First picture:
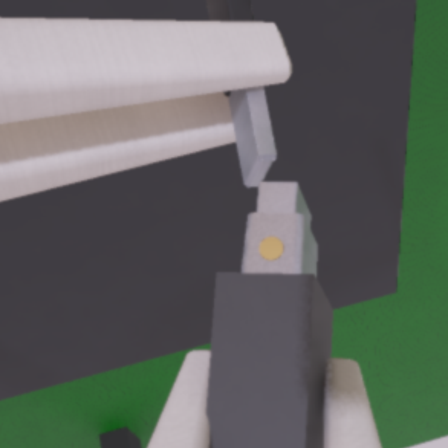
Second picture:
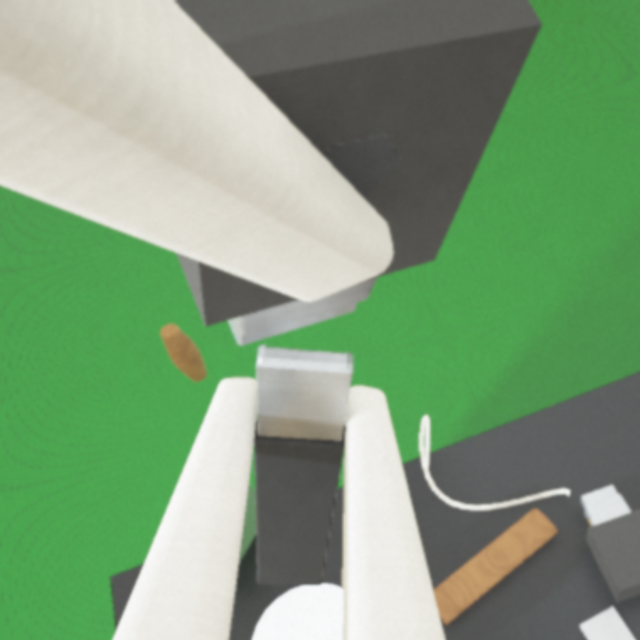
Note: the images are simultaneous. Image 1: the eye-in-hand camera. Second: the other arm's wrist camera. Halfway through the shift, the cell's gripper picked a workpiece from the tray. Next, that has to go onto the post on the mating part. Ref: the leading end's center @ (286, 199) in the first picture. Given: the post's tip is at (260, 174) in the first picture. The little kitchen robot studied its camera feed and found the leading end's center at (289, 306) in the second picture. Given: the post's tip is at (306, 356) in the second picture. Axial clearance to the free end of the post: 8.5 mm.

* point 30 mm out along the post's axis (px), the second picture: (314, 236)
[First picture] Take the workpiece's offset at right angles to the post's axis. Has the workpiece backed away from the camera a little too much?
No
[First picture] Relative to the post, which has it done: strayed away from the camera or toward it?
toward
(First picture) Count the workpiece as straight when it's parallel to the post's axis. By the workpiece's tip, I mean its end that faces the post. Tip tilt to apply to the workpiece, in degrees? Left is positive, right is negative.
+14°
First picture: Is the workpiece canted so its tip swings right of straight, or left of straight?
Right
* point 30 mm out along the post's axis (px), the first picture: (282, 286)
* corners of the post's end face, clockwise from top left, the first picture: (260, 159), (276, 159), (260, 187), (246, 188)
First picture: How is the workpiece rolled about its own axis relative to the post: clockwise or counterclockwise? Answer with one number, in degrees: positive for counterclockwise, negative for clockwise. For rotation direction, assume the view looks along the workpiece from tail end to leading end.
26
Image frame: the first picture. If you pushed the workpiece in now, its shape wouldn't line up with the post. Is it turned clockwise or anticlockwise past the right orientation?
It's turned anticlockwise past it.
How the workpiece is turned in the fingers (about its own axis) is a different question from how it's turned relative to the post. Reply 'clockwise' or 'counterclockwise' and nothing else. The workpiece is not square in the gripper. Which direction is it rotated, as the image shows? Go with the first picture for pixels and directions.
counterclockwise
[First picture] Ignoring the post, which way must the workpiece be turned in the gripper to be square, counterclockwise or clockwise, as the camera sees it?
It must be turned clockwise in the gripper.
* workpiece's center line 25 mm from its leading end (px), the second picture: (299, 228)
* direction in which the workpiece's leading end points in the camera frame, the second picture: [-0.21, 0.35, 0.91]
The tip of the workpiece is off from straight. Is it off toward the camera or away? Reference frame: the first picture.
away
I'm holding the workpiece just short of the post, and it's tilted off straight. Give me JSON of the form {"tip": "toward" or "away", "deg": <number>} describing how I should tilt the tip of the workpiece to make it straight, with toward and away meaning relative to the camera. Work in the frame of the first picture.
{"tip": "toward", "deg": 2}
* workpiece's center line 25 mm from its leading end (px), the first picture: (280, 295)
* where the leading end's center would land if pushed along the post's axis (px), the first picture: (280, 167)
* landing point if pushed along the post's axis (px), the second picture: (288, 336)
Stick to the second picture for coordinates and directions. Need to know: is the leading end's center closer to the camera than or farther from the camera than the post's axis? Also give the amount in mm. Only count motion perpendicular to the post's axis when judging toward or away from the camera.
4 mm farther
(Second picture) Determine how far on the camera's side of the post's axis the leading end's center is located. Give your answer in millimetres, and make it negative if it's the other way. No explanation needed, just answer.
-4
